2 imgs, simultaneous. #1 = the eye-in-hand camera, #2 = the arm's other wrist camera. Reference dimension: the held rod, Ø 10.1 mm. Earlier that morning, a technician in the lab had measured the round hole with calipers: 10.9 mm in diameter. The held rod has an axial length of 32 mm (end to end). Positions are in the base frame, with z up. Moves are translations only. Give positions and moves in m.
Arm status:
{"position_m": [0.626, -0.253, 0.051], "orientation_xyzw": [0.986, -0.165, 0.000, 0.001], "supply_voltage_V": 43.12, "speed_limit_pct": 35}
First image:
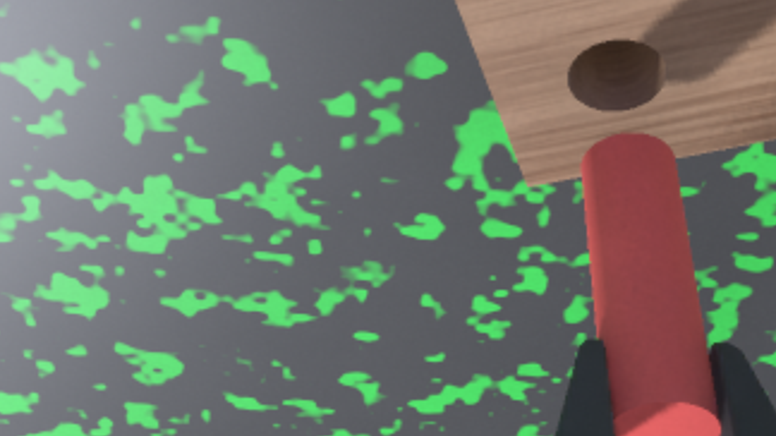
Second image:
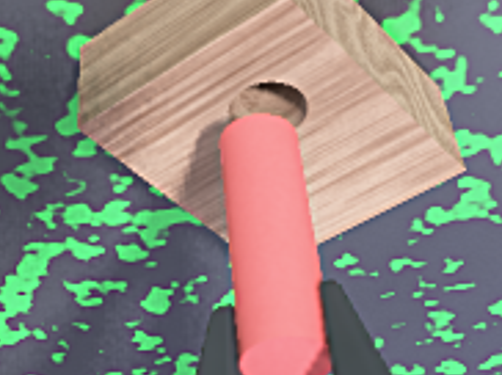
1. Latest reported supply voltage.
43.12 V
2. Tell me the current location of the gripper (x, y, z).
[0.626, -0.253, 0.051]
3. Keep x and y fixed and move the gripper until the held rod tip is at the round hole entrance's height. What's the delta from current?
[0.000, 0.000, -0.009]
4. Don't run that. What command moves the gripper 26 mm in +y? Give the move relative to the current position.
[0.000, 0.026, 0.000]
